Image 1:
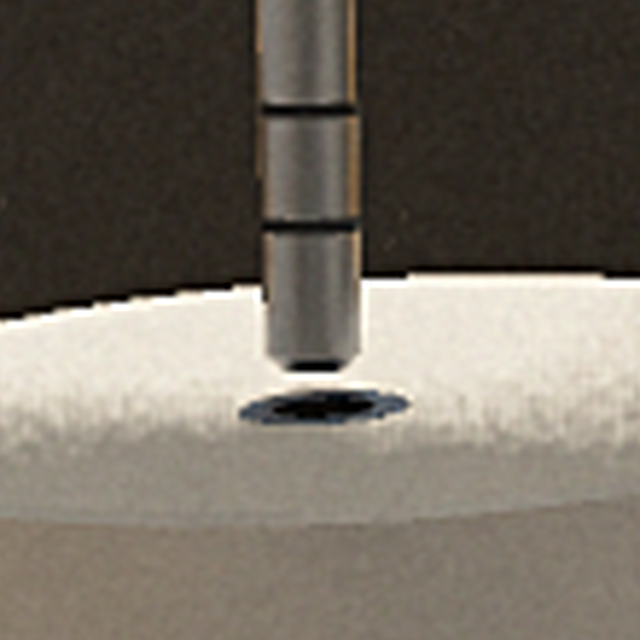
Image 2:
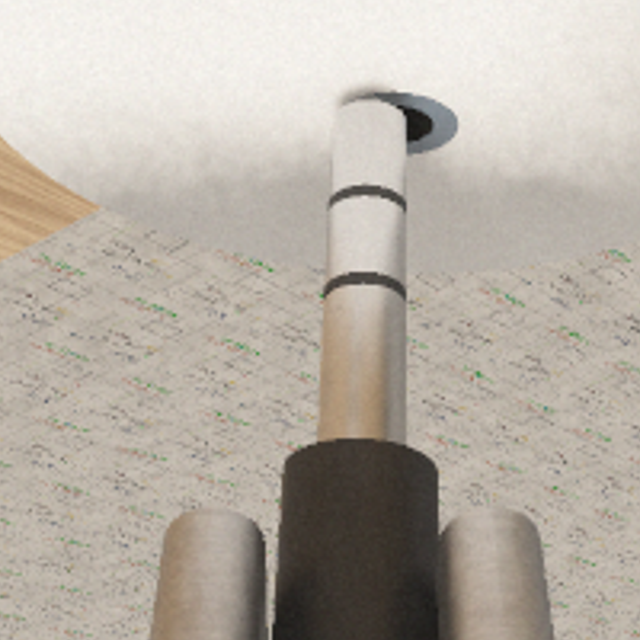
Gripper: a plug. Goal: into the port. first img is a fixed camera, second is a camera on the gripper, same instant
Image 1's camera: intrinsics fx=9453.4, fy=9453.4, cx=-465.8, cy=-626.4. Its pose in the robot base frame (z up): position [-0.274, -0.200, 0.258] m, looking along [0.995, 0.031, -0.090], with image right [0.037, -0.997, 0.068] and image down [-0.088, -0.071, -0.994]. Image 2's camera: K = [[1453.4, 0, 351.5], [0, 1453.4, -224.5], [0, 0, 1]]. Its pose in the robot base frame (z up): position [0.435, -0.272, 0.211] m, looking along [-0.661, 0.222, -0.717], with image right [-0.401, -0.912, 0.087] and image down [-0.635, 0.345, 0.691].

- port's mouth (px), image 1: (324, 408)
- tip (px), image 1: (313, 368)
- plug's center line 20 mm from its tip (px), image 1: (306, 61)
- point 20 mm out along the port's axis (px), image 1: (304, 101)
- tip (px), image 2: (369, 113)
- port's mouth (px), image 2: (396, 124)
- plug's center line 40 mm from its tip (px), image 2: (356, 629)
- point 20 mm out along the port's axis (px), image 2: (391, 350)
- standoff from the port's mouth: 1.6 mm
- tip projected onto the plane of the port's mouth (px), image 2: (370, 96)
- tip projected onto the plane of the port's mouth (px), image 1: (315, 392)
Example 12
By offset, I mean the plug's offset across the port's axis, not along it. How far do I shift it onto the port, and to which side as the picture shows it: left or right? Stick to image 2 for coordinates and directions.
2.4 mm to the right
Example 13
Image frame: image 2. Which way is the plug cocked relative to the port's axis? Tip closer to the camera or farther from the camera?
farther
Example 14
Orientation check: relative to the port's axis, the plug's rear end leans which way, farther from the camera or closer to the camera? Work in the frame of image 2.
closer
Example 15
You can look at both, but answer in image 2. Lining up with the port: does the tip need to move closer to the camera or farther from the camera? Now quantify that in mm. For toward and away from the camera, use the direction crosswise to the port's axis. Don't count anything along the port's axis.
farther, 4.6 mm
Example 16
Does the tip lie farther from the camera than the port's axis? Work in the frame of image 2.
no
